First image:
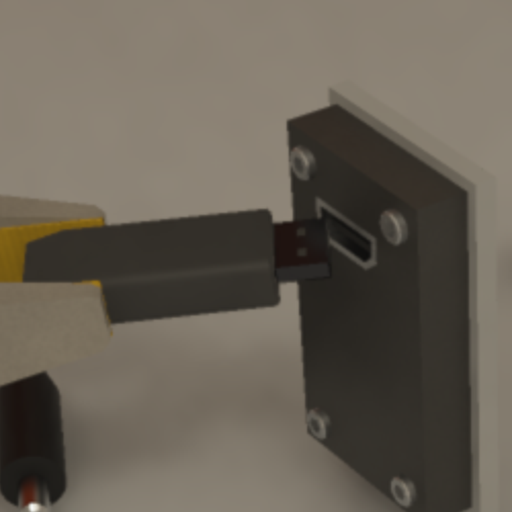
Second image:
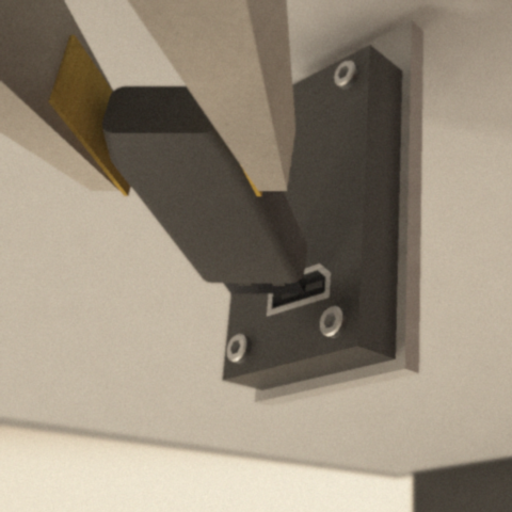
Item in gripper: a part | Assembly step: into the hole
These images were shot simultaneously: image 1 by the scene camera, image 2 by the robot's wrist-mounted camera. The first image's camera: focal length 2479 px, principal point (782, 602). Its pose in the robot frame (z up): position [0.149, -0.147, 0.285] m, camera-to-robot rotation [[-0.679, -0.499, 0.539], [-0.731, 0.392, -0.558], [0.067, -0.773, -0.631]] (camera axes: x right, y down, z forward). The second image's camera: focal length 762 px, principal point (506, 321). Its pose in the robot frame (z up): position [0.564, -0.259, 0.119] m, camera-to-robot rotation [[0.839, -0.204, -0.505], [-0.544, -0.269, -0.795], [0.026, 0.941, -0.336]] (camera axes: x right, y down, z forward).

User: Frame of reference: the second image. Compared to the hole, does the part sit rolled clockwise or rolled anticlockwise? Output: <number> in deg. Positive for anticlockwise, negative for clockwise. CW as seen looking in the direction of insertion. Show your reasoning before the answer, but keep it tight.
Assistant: Across its tip, its midline runs from (232, 284) to (306, 284)
Matched to the hole, that would run from (232, 284) to (306, 284)
So it's rolled about 0°
=> 0
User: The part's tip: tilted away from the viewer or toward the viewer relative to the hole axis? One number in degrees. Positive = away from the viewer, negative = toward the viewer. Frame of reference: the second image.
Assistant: 28
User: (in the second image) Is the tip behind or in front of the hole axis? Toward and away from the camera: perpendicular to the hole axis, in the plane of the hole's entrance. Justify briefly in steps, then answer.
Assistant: The second image: tip at (269, 284), hole at (298, 288)
The first image: tip at (329, 250), hole at (346, 236)
Let g be the gap along the axis, d the offset away from the second image's camera, and s the offset downward in the second image
s ≈ 1.2 mm
In the second image it looks 5.2 mm out along the axis: 0.79 g + 0.61 d = 5.2
In the first image it looks 1.2 mm across the axis (down is positive): 0.89 d - 0.45 s = 1.2
Solving: g = 5.1 mm, d = 2.0 mm
=> Behind
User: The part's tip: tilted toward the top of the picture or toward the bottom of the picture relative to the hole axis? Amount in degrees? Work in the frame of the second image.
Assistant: Down, 19°
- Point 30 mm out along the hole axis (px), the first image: (193, 293)
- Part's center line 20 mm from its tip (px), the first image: (209, 263)
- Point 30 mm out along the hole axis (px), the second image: (157, 232)
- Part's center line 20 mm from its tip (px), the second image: (235, 228)
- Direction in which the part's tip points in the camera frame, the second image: [0.00, 0.42, 0.91]
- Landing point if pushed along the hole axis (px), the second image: (290, 292)
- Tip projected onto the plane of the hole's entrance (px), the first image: (354, 241)
